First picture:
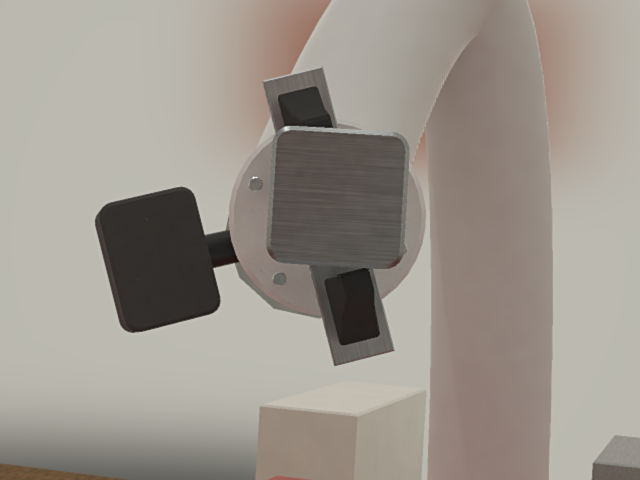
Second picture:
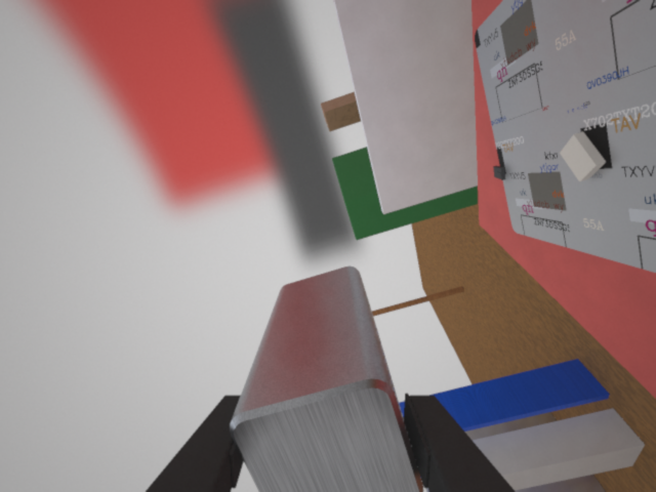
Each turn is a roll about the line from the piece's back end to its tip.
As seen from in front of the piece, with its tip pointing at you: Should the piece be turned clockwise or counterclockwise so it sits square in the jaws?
Counterclockwise
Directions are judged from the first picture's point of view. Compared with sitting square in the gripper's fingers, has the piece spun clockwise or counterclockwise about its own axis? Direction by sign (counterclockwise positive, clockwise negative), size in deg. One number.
-18
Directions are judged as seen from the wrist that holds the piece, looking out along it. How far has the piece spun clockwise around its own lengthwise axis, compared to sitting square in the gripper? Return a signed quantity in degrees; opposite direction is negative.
-18
